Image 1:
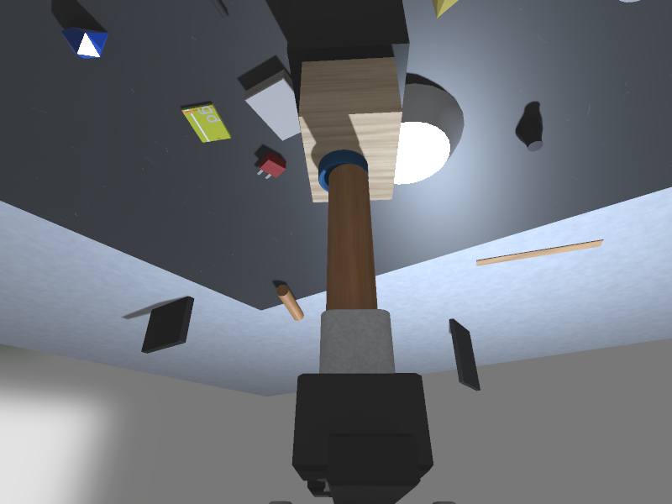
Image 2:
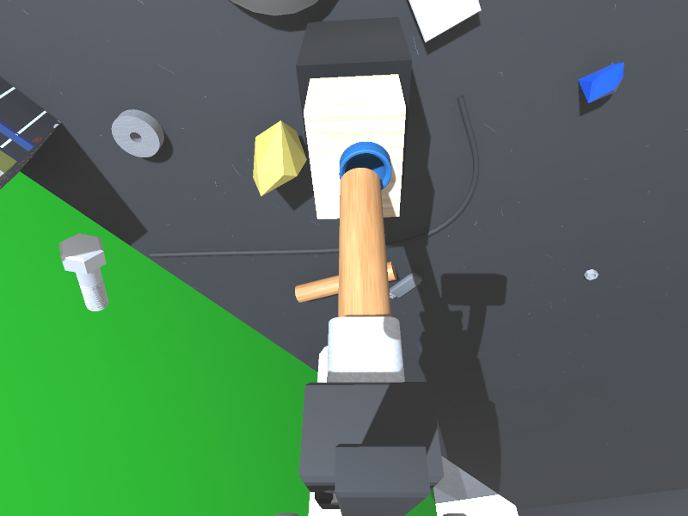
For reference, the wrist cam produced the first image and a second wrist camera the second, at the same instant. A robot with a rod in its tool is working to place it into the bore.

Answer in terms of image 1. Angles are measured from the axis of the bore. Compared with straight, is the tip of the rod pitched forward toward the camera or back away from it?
The tip is pitched back away from the camera.

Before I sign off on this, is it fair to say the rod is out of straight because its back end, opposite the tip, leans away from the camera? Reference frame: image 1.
No

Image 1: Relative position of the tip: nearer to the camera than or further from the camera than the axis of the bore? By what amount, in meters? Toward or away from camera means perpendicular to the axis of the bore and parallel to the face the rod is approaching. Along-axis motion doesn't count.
0.0032 m nearer

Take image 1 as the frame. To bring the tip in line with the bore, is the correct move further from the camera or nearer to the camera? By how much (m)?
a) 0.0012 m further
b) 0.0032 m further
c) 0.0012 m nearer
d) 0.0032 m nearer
b

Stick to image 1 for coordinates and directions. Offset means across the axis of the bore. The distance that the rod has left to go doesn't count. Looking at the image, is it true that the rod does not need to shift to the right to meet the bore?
Yes
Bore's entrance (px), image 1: [343, 180]
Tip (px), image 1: [348, 179]
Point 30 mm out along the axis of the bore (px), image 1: [344, 235]
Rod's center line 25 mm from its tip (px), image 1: [349, 221]
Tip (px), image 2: [360, 183]
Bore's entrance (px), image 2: [365, 174]
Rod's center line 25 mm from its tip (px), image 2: [361, 226]
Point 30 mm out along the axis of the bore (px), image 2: [367, 218]
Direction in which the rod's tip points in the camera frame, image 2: [0.00, -0.79, 0.61]
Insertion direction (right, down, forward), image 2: [0.01, -0.71, 0.70]
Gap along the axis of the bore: 0.0025 m
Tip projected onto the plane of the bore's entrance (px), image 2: [360, 180]
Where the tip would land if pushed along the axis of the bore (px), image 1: [348, 175]

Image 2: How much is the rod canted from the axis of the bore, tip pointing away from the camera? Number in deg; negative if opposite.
-7

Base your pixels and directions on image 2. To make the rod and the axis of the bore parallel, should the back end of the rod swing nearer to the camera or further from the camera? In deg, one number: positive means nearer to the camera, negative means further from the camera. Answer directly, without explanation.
7
